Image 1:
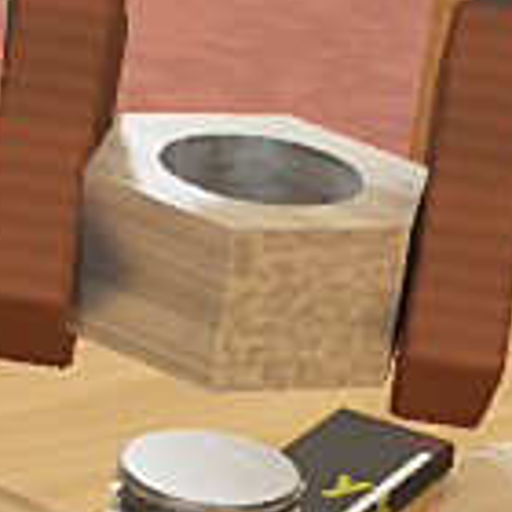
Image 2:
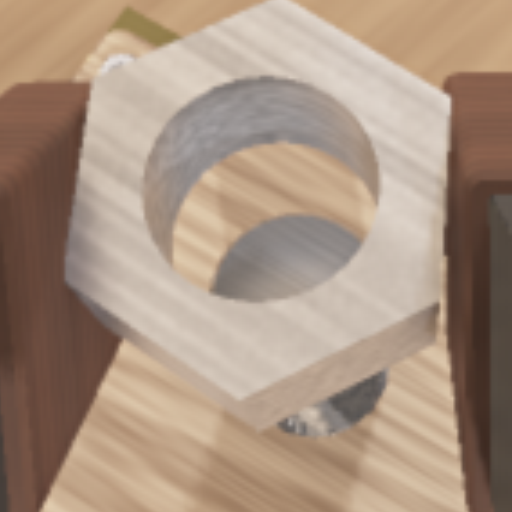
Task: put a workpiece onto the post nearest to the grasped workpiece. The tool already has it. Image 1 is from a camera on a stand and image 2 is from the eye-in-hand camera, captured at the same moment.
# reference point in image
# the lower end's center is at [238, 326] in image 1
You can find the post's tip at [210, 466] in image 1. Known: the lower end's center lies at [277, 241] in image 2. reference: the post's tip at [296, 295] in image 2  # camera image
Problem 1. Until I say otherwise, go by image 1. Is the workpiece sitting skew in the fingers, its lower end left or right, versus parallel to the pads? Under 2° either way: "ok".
ok

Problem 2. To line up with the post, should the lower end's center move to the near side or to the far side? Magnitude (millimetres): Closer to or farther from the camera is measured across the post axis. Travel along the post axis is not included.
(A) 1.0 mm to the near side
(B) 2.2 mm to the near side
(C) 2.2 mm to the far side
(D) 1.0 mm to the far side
D

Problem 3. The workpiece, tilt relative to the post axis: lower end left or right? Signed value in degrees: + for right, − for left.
0

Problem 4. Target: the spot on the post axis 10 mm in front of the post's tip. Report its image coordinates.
[227, 354]

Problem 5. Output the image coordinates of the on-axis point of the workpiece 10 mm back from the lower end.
[255, 211]

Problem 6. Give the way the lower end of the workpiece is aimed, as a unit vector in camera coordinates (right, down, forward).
[-0.15, 0.93, 0.33]

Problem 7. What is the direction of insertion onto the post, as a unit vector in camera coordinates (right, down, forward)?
[-0.15, 0.93, 0.33]

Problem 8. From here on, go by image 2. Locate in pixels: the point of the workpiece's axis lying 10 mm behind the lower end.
[265, 201]

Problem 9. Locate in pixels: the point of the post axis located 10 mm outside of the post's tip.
[288, 264]

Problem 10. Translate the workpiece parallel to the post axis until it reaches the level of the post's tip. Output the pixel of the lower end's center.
[290, 283]

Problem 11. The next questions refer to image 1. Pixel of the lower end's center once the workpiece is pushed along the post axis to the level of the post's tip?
[217, 472]

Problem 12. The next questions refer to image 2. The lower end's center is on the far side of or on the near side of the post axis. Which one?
far side

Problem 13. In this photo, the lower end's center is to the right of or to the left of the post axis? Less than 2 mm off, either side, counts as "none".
none
